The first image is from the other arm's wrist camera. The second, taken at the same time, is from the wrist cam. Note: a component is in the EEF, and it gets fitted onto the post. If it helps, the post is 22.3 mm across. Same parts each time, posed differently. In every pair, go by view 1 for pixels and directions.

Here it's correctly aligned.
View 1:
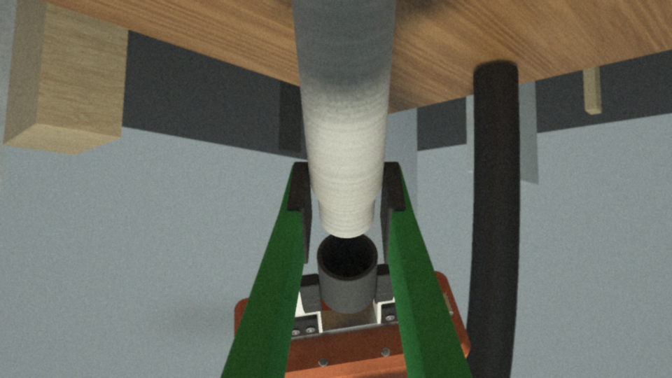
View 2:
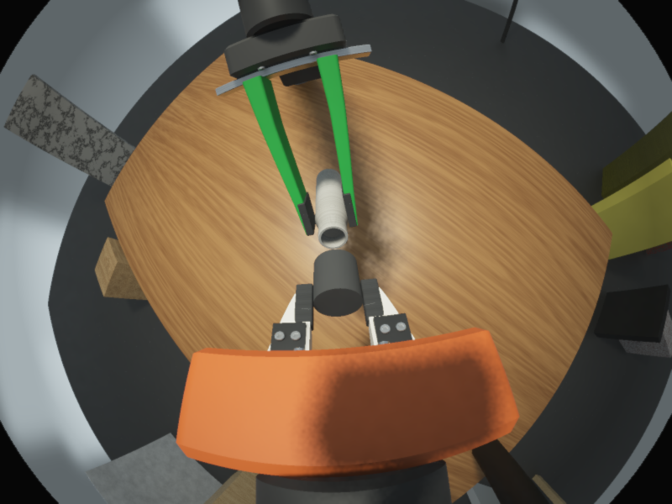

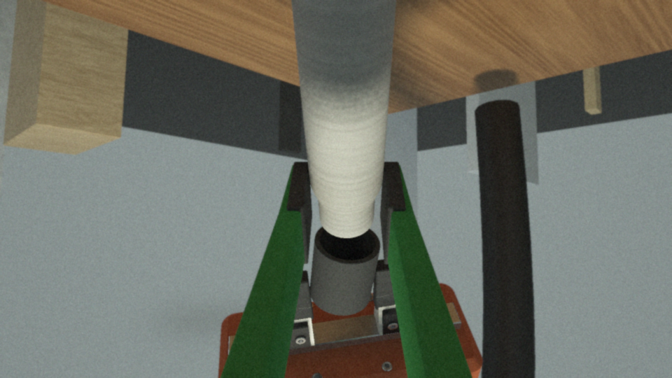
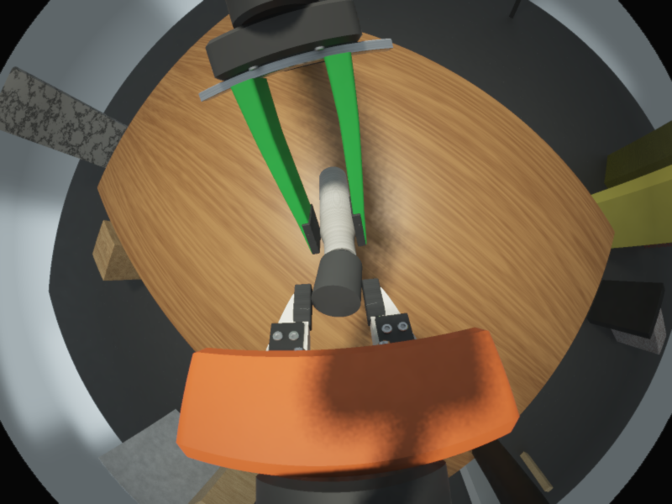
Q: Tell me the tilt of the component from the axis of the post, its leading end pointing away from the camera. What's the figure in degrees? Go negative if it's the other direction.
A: +14
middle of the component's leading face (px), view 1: (347, 240)
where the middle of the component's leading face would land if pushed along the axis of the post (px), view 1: (347, 225)
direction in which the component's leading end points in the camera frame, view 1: [0.10, -0.83, -0.55]

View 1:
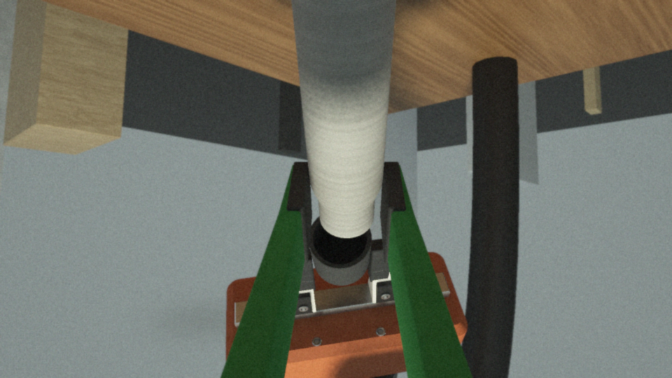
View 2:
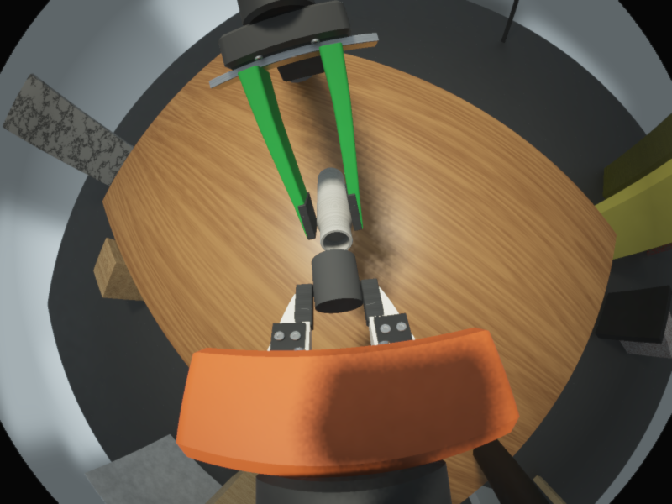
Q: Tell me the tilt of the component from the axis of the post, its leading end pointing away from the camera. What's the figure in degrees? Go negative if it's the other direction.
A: -17
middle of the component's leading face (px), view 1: (339, 237)
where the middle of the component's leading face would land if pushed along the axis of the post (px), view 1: (339, 215)
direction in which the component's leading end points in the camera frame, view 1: [-0.03, -0.42, -0.91]

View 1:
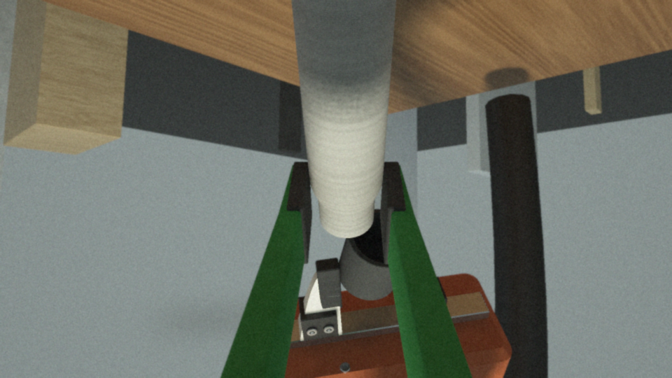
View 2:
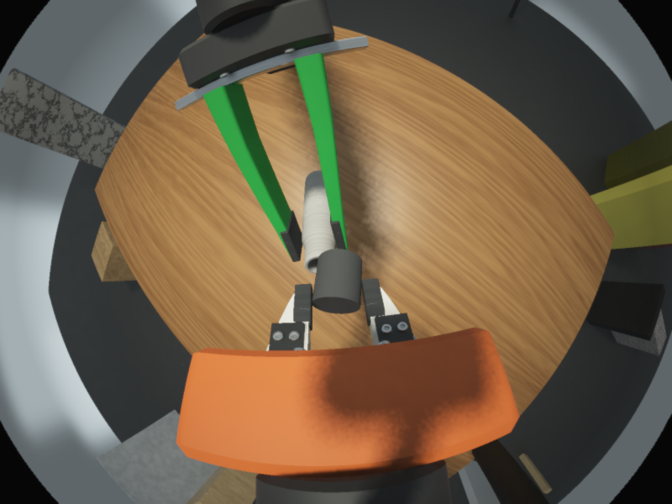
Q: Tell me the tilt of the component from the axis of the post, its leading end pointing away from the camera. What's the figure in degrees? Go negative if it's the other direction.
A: -3
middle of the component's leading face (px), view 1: (382, 236)
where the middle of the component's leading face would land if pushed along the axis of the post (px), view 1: (382, 230)
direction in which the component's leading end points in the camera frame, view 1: [0.14, -0.61, -0.78]

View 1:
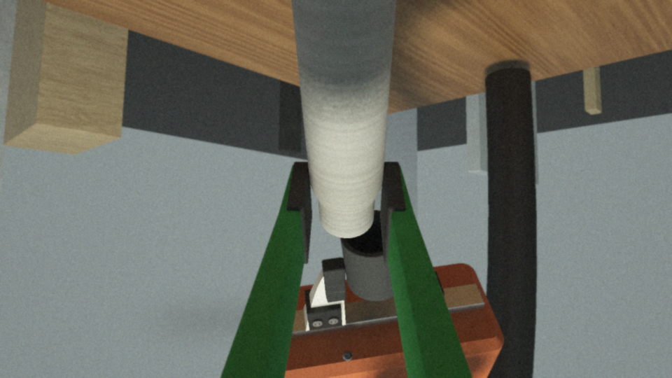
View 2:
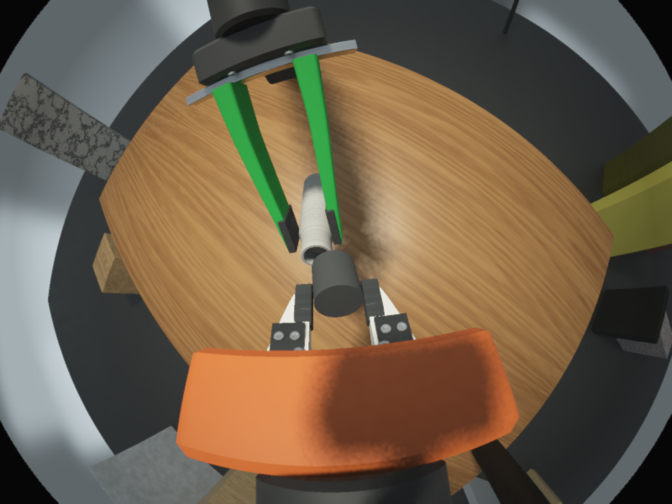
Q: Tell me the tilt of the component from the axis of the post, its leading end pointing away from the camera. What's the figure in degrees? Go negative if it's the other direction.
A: +7
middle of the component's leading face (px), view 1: (372, 232)
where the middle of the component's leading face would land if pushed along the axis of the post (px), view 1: (373, 215)
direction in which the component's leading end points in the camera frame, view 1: [-0.11, -0.75, -0.65]
